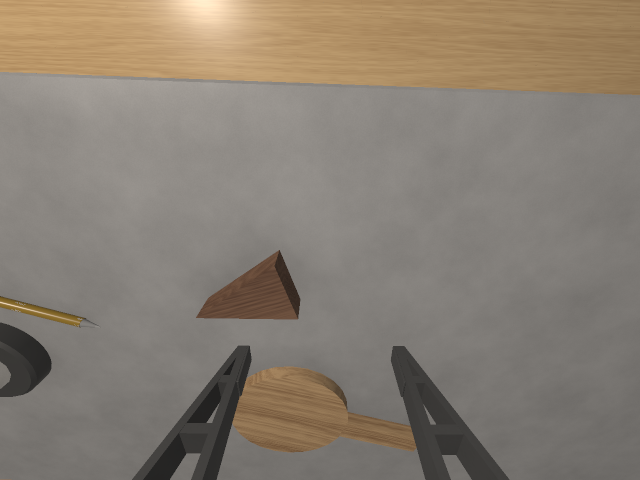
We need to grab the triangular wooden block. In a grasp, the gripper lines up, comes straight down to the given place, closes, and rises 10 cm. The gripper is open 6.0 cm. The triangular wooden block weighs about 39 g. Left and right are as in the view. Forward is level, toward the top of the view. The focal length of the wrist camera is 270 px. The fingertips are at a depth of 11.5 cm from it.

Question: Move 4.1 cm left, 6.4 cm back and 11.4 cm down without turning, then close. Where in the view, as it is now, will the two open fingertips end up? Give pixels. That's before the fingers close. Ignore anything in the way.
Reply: (243, 304) and (309, 304)

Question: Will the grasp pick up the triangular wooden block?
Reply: No.

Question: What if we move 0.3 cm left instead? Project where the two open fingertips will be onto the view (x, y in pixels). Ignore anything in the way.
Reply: (244, 352) and (385, 353)

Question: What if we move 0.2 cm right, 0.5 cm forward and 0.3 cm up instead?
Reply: (253, 350) and (400, 350)
